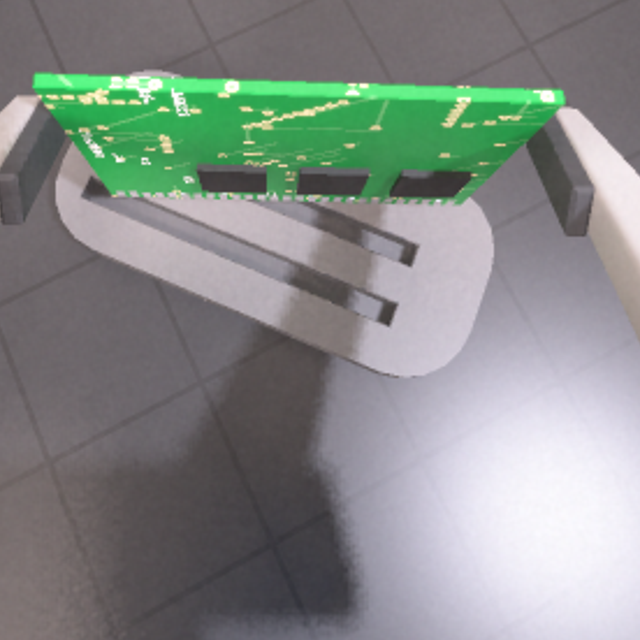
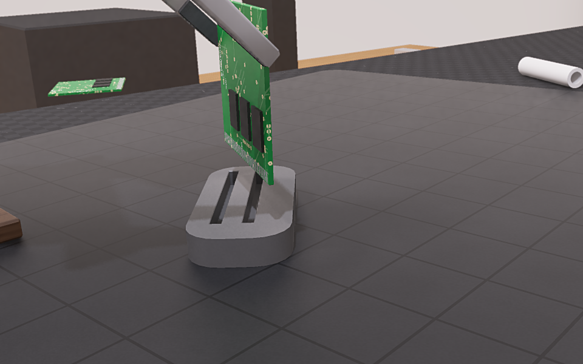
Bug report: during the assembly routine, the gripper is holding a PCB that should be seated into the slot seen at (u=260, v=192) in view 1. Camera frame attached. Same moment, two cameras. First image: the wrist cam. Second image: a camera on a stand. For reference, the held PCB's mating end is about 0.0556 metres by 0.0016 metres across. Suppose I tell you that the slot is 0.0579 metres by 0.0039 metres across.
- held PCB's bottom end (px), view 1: (288, 196)
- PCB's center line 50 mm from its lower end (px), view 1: (300, 99)
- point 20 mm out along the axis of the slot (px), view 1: (256, 165)
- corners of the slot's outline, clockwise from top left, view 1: (117, 122), (418, 245), (411, 266), (107, 141)
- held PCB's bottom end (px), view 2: (246, 160)
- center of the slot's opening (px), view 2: (254, 193)
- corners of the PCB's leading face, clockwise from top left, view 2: (225, 141), (229, 140), (273, 184), (268, 184)
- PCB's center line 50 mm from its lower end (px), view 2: (238, 14)
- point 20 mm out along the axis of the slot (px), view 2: (251, 140)
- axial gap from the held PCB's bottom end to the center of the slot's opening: 14.3 mm
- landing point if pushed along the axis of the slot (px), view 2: (249, 198)
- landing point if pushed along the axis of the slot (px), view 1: (288, 213)

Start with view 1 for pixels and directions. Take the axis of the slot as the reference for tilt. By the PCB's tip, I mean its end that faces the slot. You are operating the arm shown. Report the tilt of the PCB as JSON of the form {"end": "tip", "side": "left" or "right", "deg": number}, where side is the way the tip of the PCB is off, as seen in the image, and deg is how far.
{"end": "tip", "side": "left", "deg": 1.7}

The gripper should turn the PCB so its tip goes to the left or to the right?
So the tip goes to the right.

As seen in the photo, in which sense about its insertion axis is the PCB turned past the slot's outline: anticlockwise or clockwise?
anticlockwise

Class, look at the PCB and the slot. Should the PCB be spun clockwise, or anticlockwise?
clockwise

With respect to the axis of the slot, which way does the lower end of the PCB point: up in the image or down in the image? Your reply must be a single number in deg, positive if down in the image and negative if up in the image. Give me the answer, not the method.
0.2

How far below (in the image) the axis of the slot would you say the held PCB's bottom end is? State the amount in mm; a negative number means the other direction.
3.6
